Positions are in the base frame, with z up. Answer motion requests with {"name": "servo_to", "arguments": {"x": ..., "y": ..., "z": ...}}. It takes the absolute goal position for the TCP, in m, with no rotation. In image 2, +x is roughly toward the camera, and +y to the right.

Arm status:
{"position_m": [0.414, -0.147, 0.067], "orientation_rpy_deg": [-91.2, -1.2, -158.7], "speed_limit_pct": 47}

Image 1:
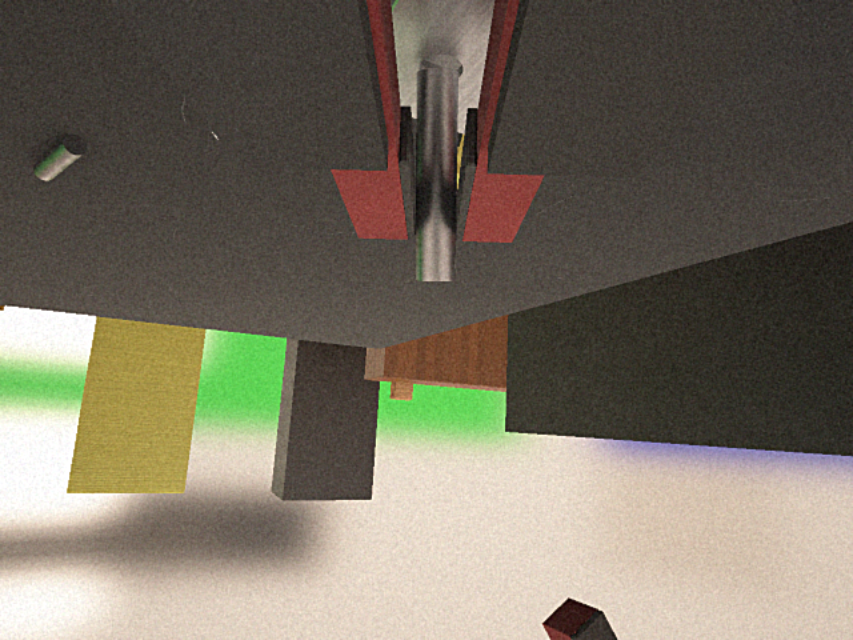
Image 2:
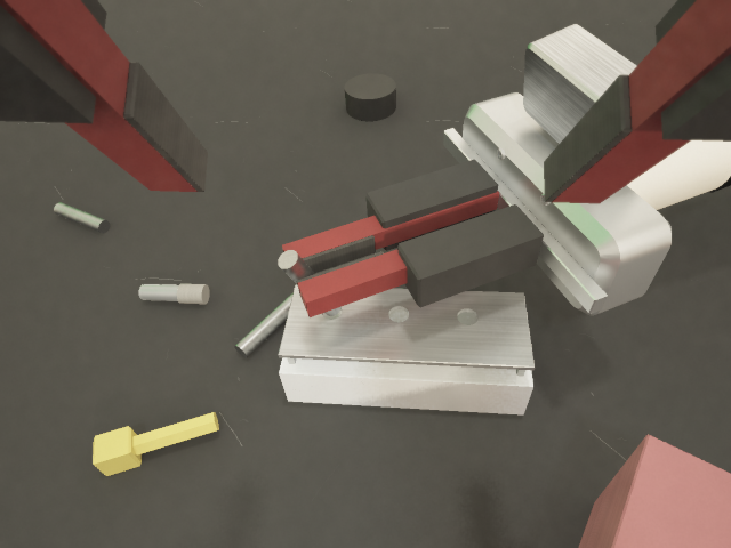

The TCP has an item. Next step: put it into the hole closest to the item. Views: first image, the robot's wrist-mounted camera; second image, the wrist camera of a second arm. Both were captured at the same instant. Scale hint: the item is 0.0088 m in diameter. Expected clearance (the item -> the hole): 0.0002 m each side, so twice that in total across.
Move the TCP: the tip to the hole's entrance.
{"name": "servo_to", "arguments": {"x": 0.415, "y": -0.148, "z": 0.065}}
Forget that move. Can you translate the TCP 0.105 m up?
{"name": "servo_to", "arguments": {"x": 0.414, "y": -0.147, "z": 0.172}}
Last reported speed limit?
47%
